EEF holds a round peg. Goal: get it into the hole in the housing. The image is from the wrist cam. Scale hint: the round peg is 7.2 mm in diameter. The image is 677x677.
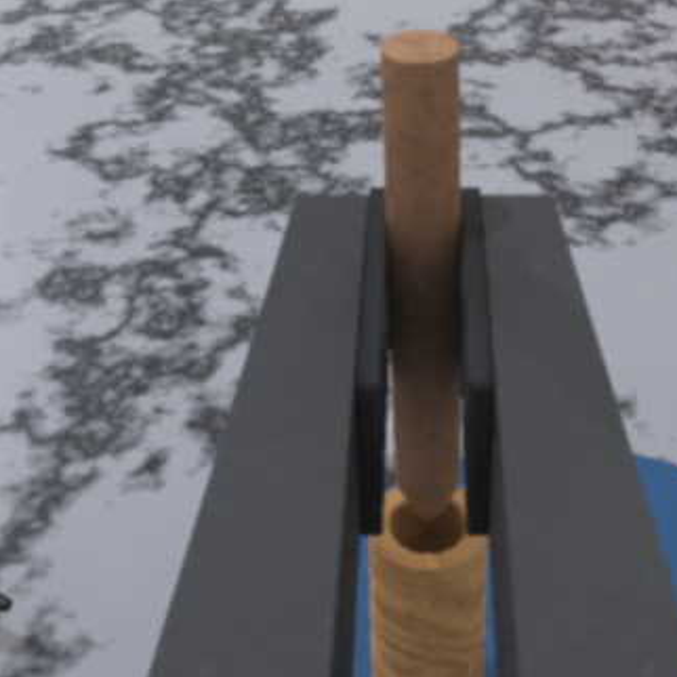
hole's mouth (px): (428, 523)
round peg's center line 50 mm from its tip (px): (421, 105)
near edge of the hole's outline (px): (428, 551)
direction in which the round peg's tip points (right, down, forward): [0.02, 0.89, 0.45]
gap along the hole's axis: 0.2 mm
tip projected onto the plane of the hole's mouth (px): (428, 507)
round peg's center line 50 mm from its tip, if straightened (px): (429, 97)
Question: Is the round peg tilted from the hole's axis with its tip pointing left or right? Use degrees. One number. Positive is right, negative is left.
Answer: 1
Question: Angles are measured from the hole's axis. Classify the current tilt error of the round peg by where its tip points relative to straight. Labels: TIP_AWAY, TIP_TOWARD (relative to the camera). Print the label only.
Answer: TIP_AWAY
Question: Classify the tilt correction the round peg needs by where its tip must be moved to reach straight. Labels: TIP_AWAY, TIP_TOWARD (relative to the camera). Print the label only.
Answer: TIP_TOWARD
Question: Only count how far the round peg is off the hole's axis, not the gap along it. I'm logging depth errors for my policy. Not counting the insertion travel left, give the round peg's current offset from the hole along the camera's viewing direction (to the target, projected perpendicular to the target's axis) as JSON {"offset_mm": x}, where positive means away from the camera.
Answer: {"offset_mm": 2.3}
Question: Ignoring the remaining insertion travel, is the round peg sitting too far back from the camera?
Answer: Yes.
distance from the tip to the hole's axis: 2.3 mm
